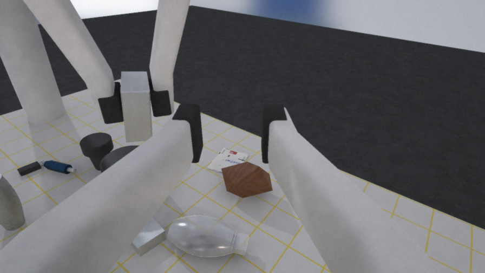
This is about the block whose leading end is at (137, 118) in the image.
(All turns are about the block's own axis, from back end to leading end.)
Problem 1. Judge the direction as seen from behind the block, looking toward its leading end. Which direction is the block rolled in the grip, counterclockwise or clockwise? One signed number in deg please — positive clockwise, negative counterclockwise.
-6
